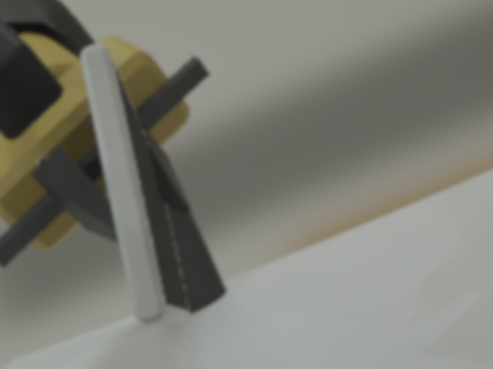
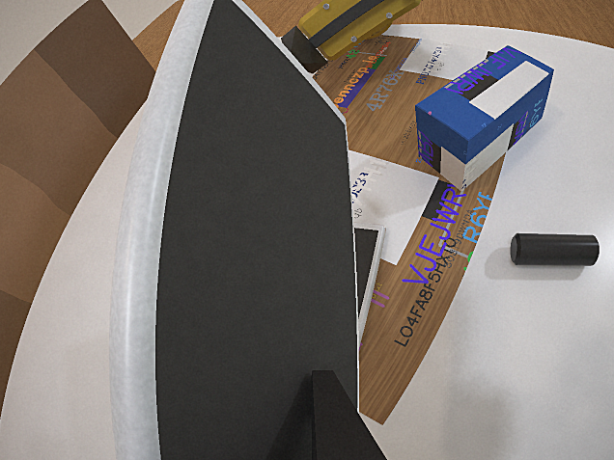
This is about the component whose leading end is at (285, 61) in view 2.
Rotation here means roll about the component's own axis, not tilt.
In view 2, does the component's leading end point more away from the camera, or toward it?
Away
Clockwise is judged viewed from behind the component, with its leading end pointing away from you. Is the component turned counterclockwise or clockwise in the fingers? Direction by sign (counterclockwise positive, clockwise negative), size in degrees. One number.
30.7
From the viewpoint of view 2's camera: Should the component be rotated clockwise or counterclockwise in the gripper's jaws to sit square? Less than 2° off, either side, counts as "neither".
Clockwise
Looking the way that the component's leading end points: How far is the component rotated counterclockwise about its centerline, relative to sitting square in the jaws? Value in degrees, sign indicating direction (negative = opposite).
30.7
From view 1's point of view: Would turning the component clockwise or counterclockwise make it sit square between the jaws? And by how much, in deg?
Counterclockwise, 30.7°
